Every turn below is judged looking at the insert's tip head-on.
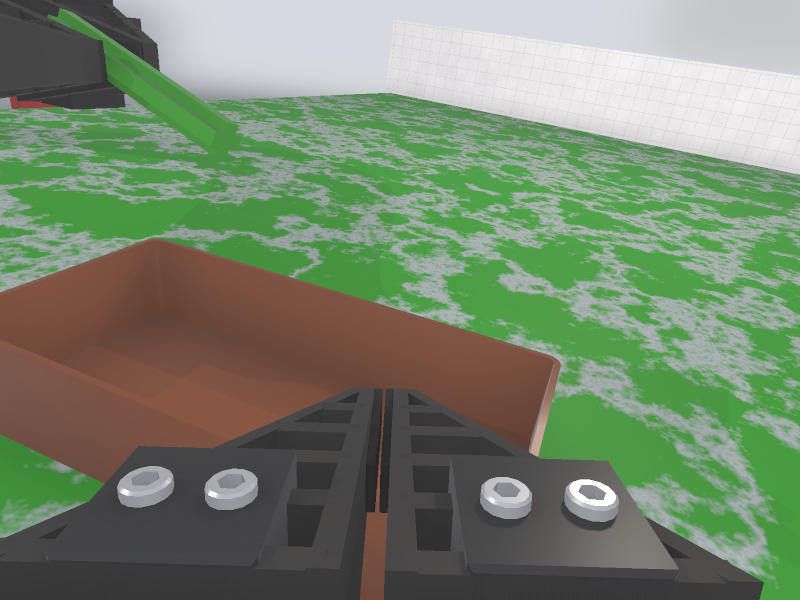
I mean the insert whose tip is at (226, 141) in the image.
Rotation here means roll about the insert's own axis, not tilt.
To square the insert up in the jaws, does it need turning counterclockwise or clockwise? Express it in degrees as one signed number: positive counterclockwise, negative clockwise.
+13
